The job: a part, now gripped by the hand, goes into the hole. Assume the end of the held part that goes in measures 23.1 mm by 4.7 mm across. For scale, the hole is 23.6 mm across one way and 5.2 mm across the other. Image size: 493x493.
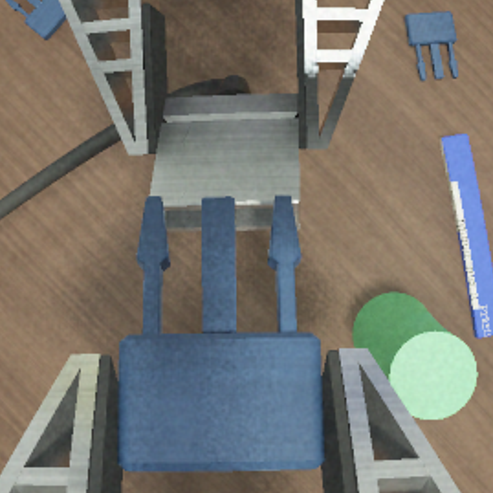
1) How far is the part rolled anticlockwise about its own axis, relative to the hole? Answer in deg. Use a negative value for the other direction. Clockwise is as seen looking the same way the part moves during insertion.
-6
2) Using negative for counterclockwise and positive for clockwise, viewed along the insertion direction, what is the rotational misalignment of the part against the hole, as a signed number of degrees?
+6°
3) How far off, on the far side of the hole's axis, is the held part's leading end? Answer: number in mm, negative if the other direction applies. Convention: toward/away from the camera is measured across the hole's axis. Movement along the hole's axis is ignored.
-19.1
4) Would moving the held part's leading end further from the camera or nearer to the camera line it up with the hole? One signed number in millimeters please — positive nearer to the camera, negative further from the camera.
-19.1
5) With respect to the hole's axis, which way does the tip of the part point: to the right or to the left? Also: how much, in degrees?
4° left
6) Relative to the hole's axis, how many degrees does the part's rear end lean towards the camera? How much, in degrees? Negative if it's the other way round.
-15
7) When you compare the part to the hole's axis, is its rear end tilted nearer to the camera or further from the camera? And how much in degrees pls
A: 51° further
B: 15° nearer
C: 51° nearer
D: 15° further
D
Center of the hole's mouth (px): [225, 218]
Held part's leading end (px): [218, 202]
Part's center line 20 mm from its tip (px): [219, 336]
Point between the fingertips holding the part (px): [219, 382]
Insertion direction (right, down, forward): [0.05, -0.88, 0.47]
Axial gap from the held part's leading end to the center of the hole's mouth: 12.3 mm
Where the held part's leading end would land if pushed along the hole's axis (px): [223, 142]
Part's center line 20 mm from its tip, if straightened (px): [209, 321]
